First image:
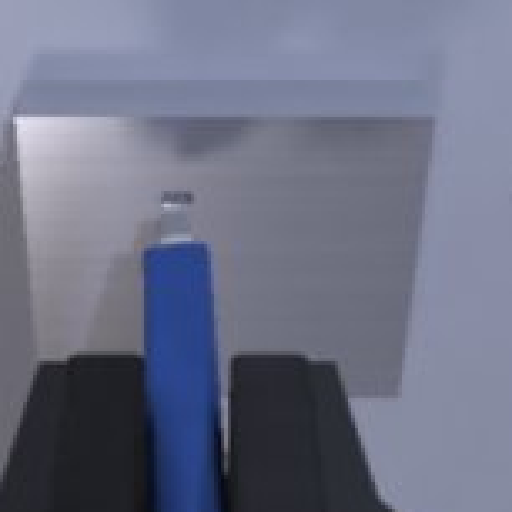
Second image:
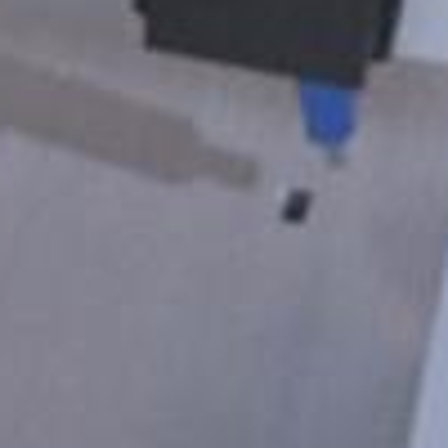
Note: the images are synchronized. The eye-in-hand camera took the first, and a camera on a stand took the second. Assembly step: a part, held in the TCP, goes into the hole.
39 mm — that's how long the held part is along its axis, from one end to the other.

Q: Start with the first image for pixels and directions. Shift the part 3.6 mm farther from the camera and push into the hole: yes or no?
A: No. Swing the part's back end 3° left and 11° closer to the camera, pivoting on its tip. Turn it 6° clockwise, as seen from its back end. Then make that move, and guide it straight in.
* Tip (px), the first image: (174, 218)
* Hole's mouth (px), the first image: (176, 199)
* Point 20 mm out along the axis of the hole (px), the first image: (174, 336)
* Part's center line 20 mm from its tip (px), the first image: (182, 387)
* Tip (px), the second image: (340, 152)
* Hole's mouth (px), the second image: (294, 205)
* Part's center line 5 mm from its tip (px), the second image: (332, 107)
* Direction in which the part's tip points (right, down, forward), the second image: [0.18, 0.53, 0.83]
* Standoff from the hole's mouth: 6.5 mm
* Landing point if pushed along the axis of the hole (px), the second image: (337, 210)
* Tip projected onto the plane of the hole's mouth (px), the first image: (175, 178)
